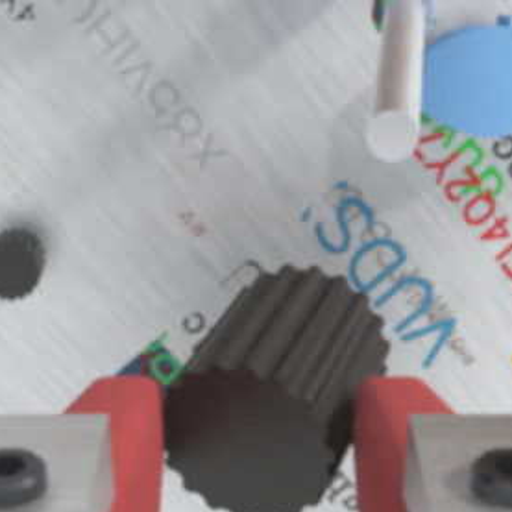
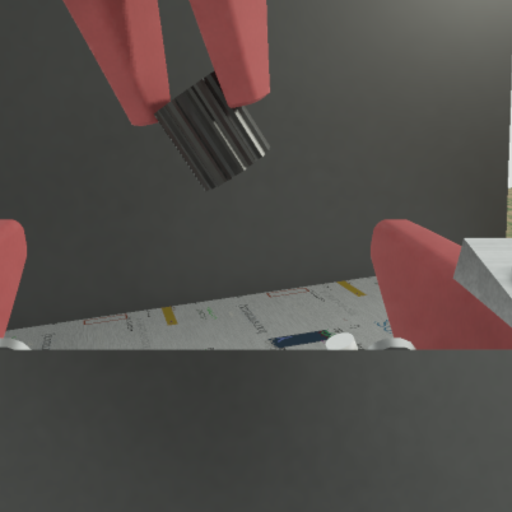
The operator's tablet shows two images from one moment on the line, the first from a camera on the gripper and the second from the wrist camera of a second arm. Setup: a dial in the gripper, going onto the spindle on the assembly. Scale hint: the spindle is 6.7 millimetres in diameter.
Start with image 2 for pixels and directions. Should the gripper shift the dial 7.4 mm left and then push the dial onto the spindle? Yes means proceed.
No. That move goes the wrong way. Tilt the dial's rear end 11° right and 5° toward the camera, pivoting on its leading end. Shift the dial 7.4 mm right. Then push it straight on.
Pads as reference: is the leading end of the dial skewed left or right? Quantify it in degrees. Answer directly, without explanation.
19° right
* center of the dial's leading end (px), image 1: [308, 340]
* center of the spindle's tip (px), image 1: [392, 136]
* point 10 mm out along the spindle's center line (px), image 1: [389, 164]
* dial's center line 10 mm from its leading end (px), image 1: [276, 393]
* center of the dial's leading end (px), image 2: [237, 169]
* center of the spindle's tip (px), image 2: [339, 341]
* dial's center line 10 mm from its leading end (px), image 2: [210, 128]
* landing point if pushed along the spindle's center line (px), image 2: [310, 352]
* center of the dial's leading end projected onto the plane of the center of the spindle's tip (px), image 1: [341, 162]
